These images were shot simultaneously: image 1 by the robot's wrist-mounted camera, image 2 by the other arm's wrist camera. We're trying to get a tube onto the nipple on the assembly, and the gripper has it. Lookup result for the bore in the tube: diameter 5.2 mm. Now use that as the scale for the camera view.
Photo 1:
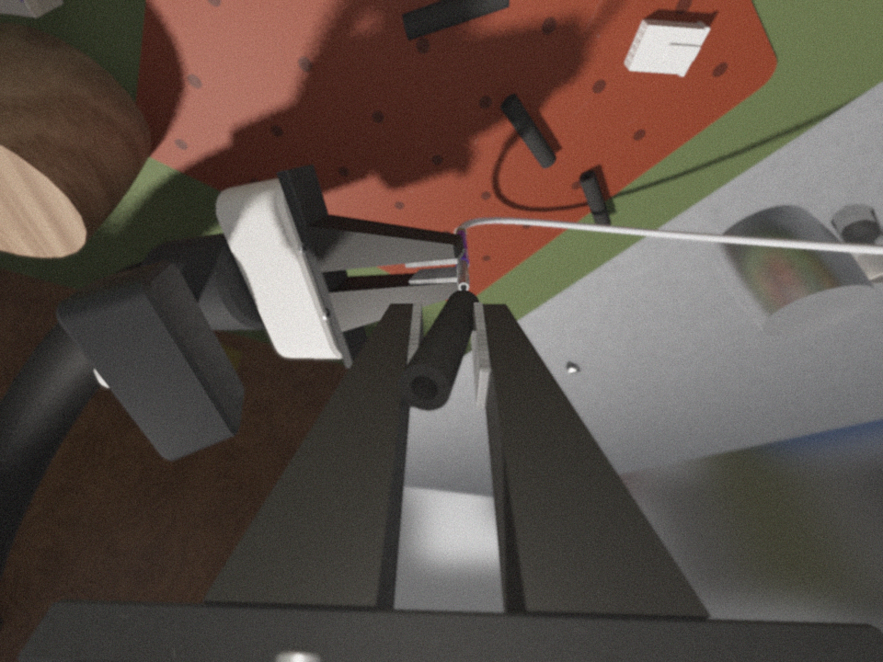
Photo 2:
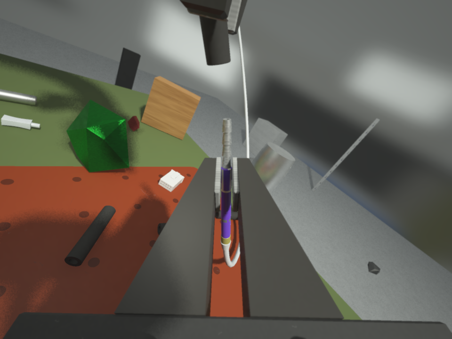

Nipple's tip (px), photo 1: (463, 287)
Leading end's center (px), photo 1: (463, 305)
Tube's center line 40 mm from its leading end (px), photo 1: (433, 369)
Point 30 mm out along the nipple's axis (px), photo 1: (465, 326)
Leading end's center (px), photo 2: (218, 63)
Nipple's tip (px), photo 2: (227, 119)
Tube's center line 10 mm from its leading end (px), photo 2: (215, 34)
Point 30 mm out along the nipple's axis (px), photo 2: (227, 43)
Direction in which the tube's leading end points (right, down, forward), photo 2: [0.13, 0.81, 0.57]
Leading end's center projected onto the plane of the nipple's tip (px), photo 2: (219, 119)
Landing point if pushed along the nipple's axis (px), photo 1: (462, 278)
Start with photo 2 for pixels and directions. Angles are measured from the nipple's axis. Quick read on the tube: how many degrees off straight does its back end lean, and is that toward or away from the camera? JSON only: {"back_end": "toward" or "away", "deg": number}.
{"back_end": "toward", "deg": 9}
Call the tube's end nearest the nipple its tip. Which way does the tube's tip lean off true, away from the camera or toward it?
Away
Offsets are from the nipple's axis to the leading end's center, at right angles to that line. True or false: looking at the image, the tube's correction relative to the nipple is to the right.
True
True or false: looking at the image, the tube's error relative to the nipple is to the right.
False
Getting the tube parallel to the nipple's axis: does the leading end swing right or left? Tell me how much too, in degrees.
Left, 7 degrees
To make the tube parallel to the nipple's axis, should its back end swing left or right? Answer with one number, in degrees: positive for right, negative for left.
7
